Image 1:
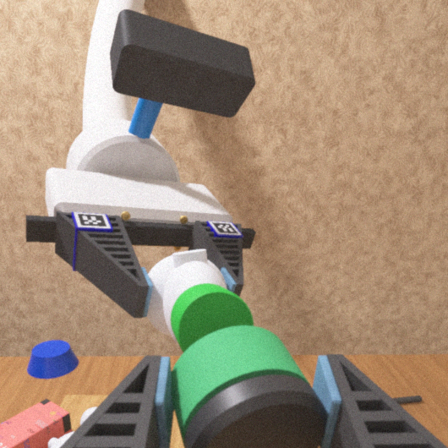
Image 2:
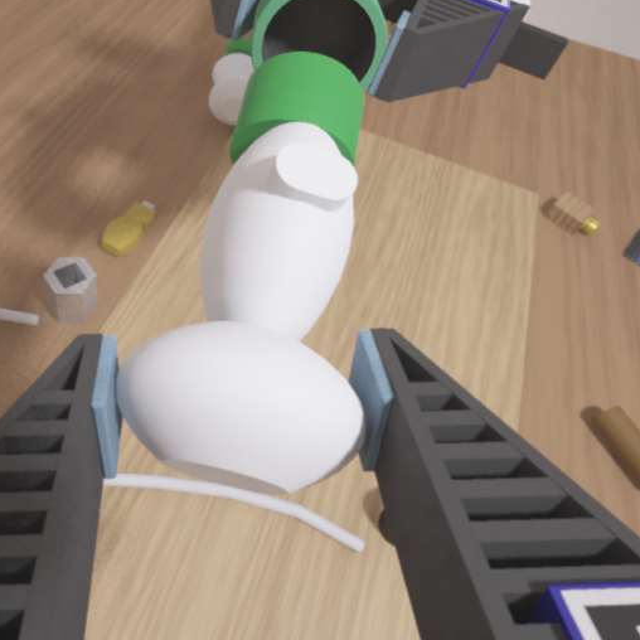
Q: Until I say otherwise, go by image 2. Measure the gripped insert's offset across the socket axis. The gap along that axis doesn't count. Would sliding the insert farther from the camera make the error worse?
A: Yes
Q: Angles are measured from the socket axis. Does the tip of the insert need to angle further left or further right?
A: Further left
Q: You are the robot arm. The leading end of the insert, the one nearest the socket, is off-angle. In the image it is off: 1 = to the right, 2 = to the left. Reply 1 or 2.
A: 1
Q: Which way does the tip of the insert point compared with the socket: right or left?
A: Right
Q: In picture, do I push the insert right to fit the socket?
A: Yes
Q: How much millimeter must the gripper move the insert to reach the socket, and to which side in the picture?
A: 3.7 mm to the right
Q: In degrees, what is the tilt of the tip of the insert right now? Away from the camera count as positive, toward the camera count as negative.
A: -22°
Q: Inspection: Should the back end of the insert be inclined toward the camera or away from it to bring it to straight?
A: The back end should be inclined 22° toward the camera.
